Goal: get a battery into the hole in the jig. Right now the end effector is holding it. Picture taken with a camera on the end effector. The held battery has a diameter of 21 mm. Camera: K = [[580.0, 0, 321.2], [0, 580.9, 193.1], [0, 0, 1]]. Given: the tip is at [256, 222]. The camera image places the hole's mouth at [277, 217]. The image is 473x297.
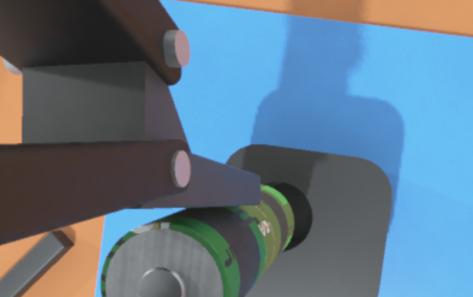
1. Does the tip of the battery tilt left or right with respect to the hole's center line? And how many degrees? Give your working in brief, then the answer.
Tip at [256, 222]
50 mm back along its center line: [202, 261]
If it were straight, that would be at [212, 240]
The difference has a component of 10.9 px left
At about 5.21 px/mm, that's 10.9 / 5.21 = 2.1 mm
Its tail end leans asin(2.1 / 50) = 2° that way, so its tip points right
Answer: 2° right
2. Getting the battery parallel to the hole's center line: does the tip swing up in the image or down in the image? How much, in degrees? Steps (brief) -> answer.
Tip at [256, 222]
50 mm back along its center line: [202, 261]
If it were straight, that would be at [212, 240]
The difference has a component of 21.5 px down in the image
At about 5.27 px/mm, that's 21.5 / 5.27 = 4.1 mm
Its tail end leans asin(4.1 / 50) = 5° that way, so its tip points up in the image
Answer: 5° down
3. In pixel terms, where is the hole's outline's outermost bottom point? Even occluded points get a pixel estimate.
[277, 252]
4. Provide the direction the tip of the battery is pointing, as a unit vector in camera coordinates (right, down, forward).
[0.10, -0.10, 0.99]
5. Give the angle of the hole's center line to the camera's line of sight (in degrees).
8
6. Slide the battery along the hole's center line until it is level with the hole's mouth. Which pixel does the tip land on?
[266, 218]
